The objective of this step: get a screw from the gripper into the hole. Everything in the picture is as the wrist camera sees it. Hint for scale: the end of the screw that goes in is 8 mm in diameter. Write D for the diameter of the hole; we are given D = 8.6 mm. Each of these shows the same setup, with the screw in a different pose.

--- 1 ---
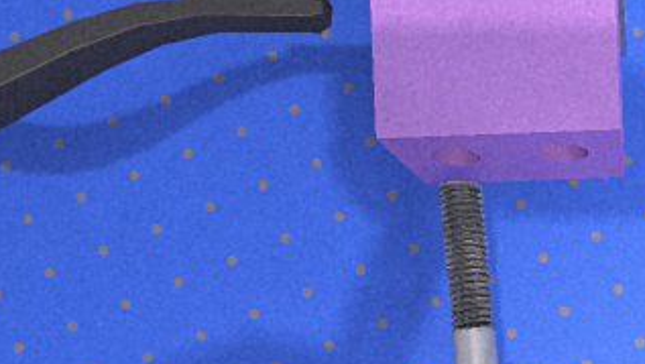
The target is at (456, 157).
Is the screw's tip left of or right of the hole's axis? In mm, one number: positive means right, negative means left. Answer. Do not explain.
+0.6

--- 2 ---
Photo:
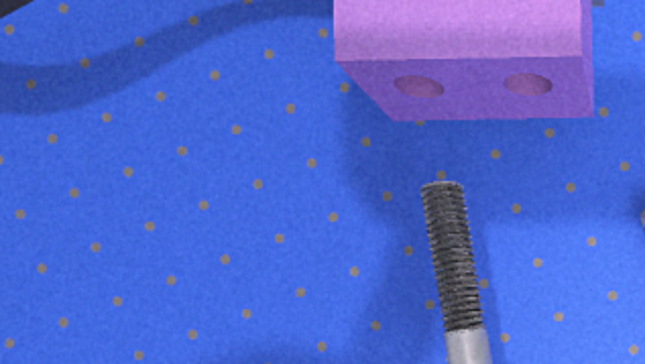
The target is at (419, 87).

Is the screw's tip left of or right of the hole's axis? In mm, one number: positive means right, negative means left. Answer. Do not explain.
+3.5

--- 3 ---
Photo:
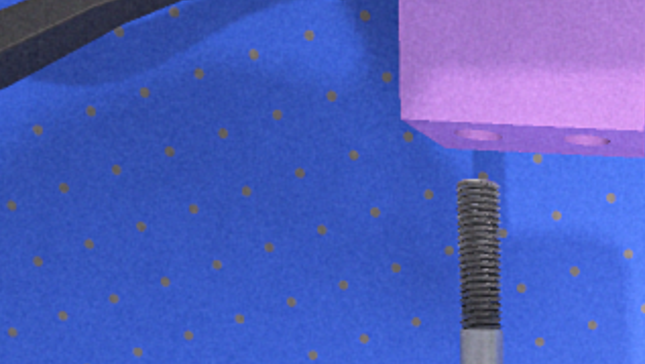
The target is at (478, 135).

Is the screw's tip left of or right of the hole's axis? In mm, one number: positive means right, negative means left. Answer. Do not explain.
0.0

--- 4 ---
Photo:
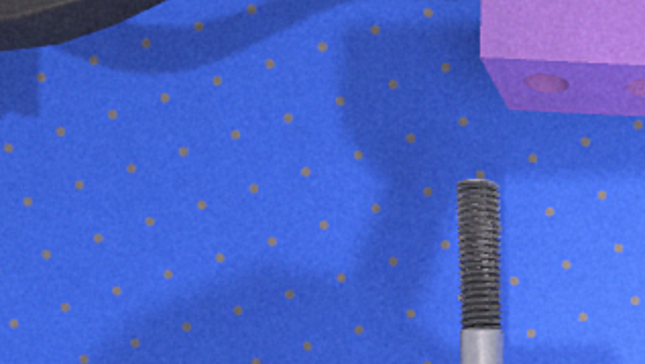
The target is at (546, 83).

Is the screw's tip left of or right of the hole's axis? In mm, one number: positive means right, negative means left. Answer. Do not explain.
-11.9

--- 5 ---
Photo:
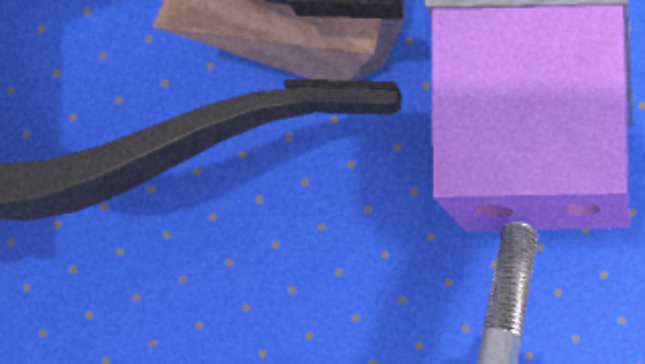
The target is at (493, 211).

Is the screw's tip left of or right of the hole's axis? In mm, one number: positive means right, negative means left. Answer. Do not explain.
+5.7

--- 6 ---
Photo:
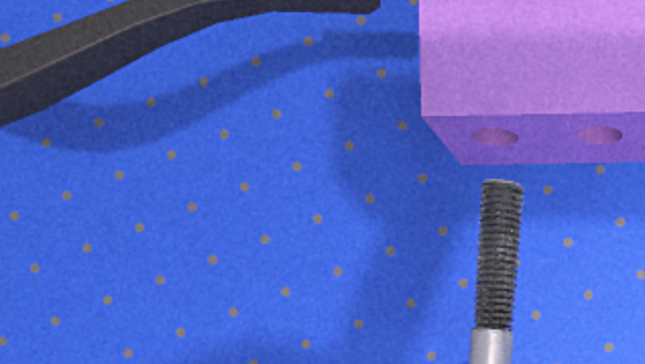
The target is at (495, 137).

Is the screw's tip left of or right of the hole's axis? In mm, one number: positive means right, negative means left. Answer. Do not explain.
+1.4

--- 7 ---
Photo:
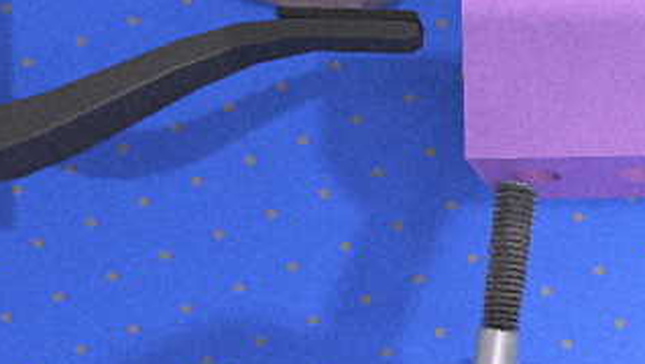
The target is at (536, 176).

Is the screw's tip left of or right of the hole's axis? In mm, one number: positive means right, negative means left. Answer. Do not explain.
-3.5
